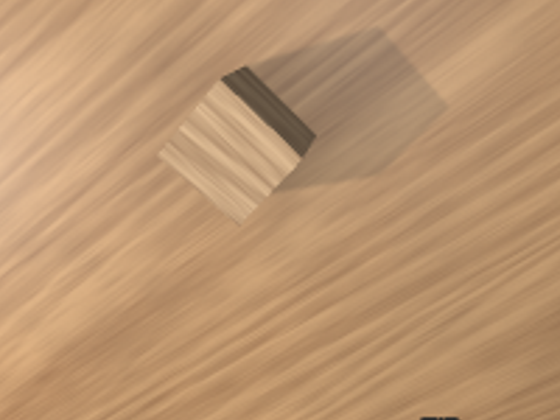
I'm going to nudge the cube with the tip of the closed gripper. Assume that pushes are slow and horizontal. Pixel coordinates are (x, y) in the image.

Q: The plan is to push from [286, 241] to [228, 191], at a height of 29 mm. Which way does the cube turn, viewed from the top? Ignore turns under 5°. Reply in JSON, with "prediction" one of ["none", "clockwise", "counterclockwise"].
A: {"prediction": "clockwise"}
